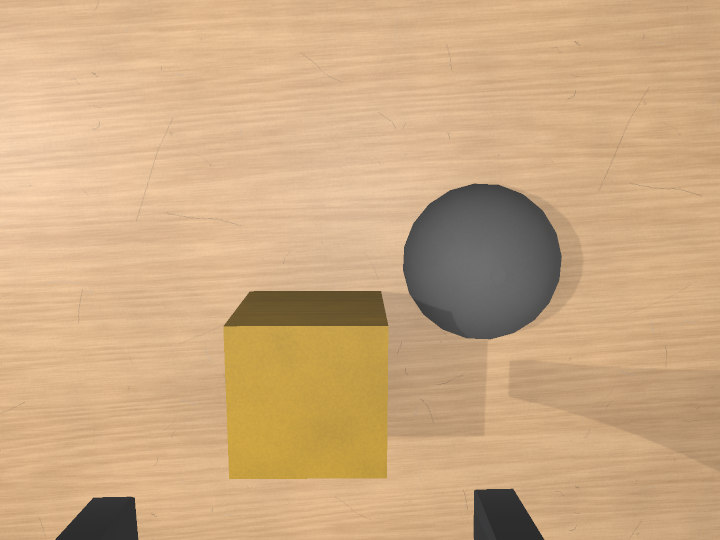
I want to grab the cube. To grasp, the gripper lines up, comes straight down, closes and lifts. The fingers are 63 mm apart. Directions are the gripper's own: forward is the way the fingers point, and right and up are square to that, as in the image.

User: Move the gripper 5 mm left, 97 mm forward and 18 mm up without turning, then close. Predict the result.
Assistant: It's held firmly, and lifts cleanly.

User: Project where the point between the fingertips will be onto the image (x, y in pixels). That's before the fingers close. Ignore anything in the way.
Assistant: [311, 304]

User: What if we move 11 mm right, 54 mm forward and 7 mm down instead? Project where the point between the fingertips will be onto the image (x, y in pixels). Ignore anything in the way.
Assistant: [362, 427]

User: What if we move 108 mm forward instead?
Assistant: [327, 345]
